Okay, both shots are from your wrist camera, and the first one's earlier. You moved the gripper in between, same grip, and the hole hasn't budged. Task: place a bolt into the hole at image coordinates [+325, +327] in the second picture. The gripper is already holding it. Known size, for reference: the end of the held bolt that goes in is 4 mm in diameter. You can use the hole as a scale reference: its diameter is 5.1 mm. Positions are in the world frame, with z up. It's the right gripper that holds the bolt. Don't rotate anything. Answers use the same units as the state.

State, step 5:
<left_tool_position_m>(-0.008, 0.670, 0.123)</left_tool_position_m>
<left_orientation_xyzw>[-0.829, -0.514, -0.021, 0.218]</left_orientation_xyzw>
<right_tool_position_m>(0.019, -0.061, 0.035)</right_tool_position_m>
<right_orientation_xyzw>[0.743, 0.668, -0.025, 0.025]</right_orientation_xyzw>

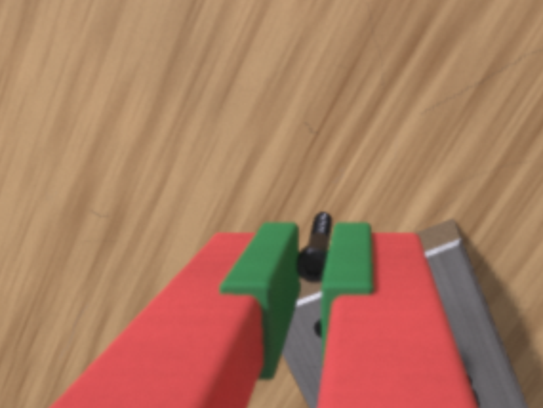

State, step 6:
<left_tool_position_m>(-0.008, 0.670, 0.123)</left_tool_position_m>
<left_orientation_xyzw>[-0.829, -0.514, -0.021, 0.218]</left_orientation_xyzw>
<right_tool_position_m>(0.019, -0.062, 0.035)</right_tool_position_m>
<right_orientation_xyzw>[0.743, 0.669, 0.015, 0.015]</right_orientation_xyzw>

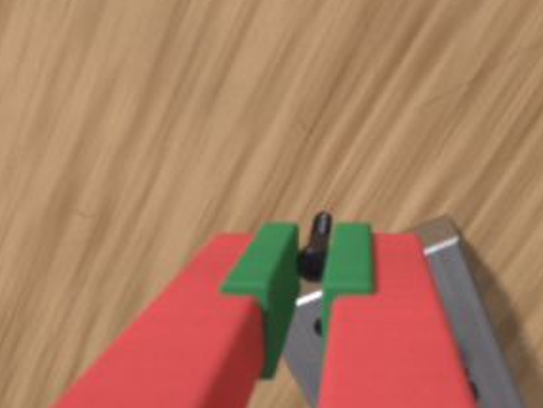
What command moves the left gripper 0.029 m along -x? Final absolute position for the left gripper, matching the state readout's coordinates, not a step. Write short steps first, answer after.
Now at (-0.008, 0.670, 0.123)
Move by (-0.029, 0.000, 0.000)
x: -0.008 - 0.029 = -0.037
y: 0.670 + 0.000 = 0.670
z: 0.123 + 0.000 = 0.123
=> (-0.037, 0.670, 0.123)
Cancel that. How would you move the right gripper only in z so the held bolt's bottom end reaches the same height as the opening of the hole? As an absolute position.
(0.019, -0.062, 0.035)
